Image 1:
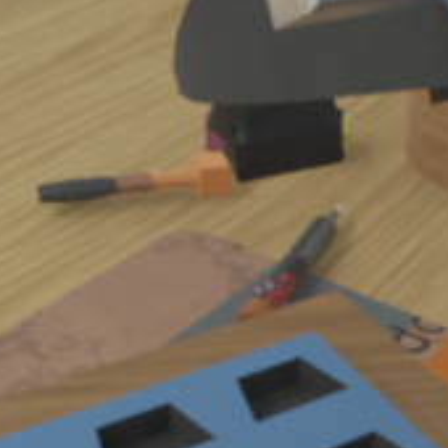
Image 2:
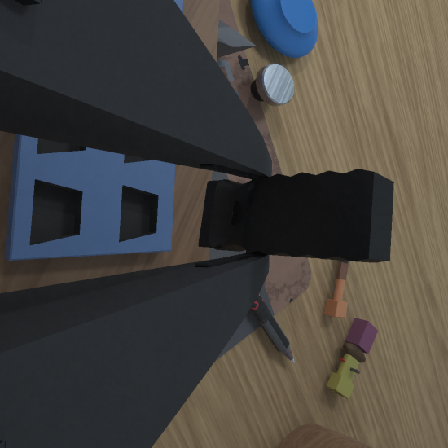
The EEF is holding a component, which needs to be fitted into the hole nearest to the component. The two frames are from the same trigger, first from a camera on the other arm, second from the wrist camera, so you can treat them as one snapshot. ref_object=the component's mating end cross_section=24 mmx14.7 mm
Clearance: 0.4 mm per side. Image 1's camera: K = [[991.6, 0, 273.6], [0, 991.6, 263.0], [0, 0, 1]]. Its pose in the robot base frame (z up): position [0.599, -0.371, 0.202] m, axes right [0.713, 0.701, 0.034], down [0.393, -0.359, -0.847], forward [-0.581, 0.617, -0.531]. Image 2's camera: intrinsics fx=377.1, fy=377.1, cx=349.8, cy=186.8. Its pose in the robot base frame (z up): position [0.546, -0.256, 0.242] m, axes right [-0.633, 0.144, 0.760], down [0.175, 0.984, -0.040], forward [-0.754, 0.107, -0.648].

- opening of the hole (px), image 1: (285, 385)
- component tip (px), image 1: (277, 164)
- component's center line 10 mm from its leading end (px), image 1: (274, 117)
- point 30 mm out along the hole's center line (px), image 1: (291, 275)
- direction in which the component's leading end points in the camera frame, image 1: [0.06, 0.91, 0.40]
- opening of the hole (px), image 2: (139, 213)
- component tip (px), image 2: (218, 215)
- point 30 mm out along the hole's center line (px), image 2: (169, 214)
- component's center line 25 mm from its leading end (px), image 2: (267, 216)
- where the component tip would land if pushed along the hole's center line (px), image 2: (158, 214)
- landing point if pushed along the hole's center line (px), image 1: (269, 366)
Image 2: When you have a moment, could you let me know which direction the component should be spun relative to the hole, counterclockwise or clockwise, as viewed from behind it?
Counterclockwise
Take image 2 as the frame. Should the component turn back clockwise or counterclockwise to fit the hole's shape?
counterclockwise
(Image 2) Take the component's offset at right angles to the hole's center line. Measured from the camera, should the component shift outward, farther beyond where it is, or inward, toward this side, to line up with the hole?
Inward
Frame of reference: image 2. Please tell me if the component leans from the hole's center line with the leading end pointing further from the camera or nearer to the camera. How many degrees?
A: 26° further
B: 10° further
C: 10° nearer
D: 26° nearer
C
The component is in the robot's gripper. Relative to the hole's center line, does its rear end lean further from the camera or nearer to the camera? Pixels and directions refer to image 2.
further
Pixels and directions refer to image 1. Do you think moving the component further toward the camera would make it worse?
No
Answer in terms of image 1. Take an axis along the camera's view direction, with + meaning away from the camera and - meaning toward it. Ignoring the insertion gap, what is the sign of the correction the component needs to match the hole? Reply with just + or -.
-
